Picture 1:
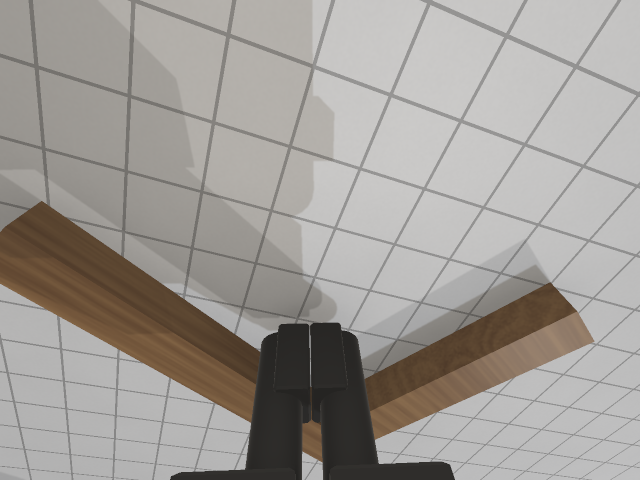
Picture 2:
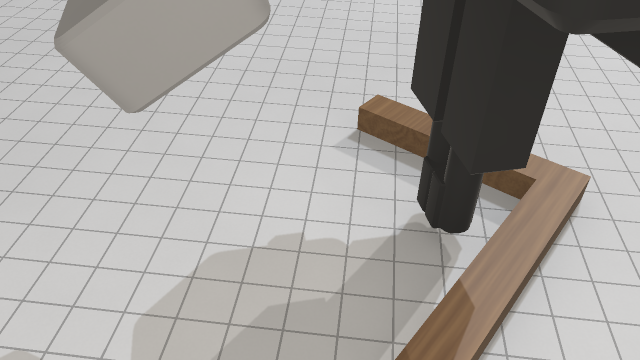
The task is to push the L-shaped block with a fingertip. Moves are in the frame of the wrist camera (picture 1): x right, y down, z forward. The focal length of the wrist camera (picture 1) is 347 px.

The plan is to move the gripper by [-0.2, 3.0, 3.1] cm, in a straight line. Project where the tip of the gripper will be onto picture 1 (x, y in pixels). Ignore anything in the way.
[305, 398]

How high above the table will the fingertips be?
-0.3 cm

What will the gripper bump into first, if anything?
The L-shaped block

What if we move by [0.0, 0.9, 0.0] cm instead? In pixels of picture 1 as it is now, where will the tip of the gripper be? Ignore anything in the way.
[309, 374]

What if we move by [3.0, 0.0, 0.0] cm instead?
[422, 340]
